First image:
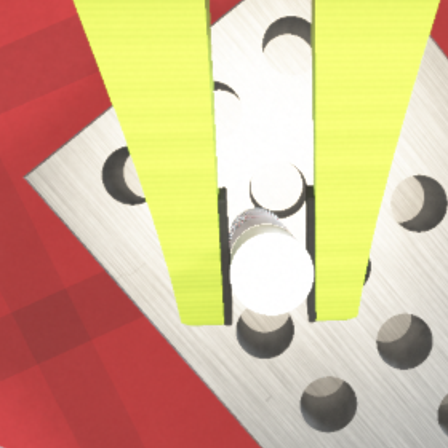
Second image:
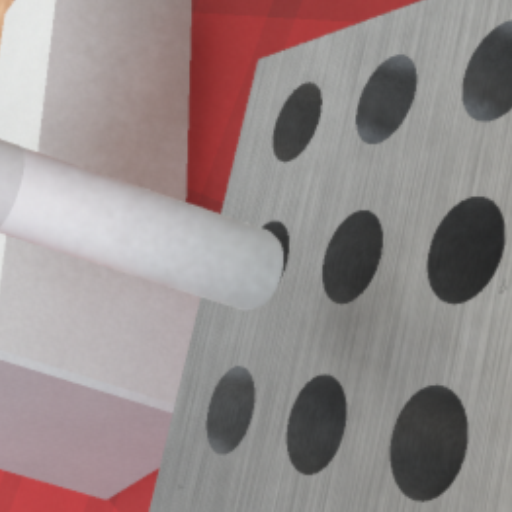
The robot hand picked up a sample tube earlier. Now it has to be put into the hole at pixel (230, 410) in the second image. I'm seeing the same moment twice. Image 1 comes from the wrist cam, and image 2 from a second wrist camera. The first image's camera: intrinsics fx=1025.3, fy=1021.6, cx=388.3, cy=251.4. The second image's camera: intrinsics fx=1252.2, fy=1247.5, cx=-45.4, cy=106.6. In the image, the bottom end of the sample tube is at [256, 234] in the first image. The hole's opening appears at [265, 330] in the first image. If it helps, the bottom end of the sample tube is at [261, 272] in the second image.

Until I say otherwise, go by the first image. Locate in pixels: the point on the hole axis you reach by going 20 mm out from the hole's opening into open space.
[265, 353]
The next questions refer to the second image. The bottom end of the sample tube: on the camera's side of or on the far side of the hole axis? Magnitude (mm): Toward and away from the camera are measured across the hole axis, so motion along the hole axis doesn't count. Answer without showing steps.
7.8 mm to the camera's side
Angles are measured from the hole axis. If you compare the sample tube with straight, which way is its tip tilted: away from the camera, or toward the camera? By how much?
Away from the camera, 2 degrees
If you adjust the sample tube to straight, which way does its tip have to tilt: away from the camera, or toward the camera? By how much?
Toward the camera, 2 degrees
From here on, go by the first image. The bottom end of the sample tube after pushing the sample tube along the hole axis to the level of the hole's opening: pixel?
[256, 231]
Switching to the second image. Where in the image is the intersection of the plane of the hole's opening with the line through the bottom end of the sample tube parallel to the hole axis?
[305, 287]
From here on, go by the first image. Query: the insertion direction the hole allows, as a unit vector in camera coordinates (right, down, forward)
[-0.12, -0.09, 0.99]
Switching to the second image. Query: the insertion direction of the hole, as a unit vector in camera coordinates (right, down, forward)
[0.92, 0.33, 0.22]
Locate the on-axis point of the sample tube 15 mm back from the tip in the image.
[133, 230]
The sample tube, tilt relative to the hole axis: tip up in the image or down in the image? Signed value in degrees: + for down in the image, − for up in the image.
-1
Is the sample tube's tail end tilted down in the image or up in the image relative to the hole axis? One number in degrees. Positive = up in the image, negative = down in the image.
-1
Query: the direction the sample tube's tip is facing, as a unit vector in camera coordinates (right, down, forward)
[0.91, 0.31, 0.25]
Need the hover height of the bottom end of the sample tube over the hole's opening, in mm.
5.3
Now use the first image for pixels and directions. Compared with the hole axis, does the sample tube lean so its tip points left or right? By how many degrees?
2 degrees left
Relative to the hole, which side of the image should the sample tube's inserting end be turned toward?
Right
